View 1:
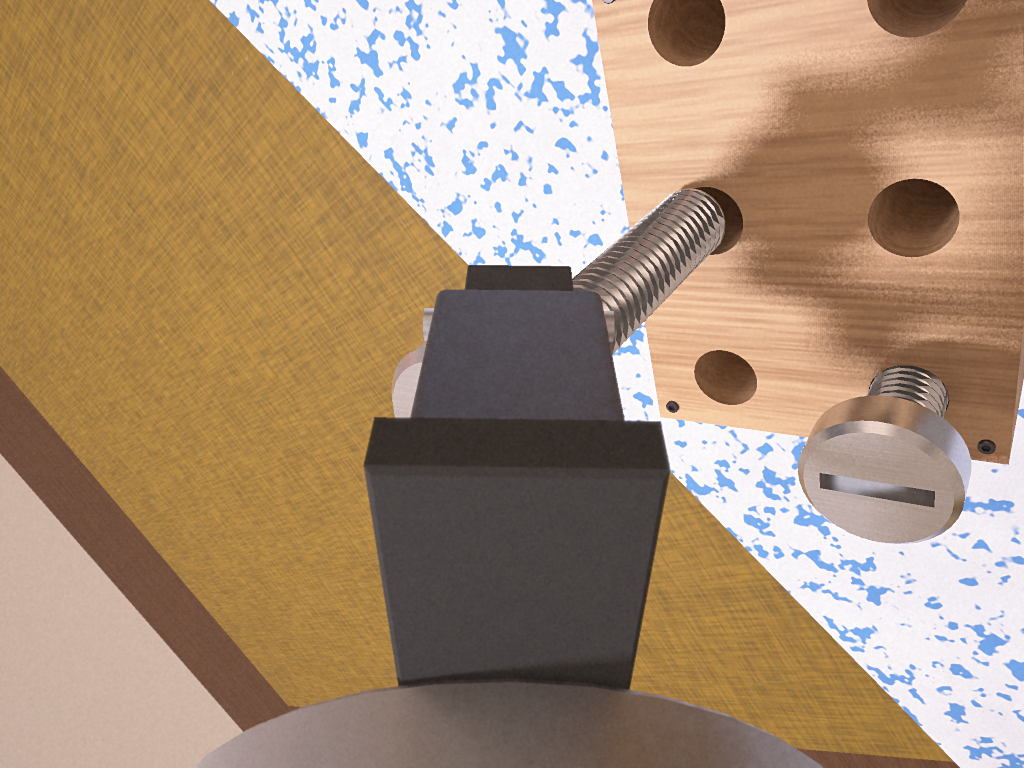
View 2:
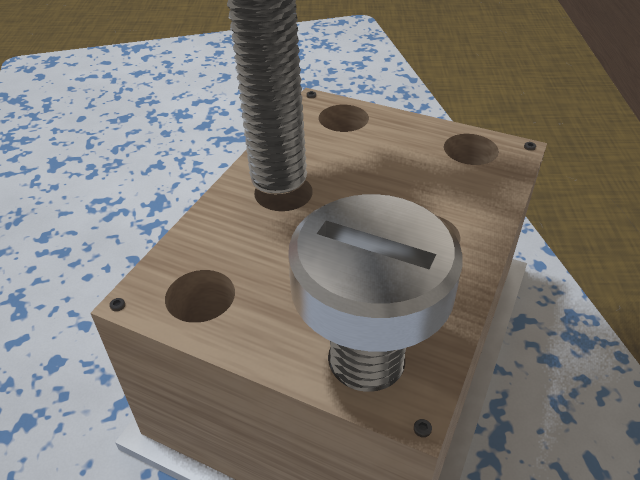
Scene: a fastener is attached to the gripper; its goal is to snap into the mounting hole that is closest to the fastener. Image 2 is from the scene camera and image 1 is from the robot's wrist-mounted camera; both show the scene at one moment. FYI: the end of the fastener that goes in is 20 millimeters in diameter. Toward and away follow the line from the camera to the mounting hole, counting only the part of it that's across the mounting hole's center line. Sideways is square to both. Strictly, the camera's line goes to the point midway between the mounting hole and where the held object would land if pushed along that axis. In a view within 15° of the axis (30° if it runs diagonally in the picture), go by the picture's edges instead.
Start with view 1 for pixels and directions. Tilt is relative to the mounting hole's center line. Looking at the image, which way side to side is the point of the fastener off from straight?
Right
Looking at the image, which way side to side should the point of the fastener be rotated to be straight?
Left
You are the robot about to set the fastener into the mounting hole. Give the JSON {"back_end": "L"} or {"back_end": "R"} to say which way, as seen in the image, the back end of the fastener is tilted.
{"back_end": "L"}
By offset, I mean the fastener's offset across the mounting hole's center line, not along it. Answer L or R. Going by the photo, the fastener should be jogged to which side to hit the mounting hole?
R
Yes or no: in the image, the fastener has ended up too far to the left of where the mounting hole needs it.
Yes
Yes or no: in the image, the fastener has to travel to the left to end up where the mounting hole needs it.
No
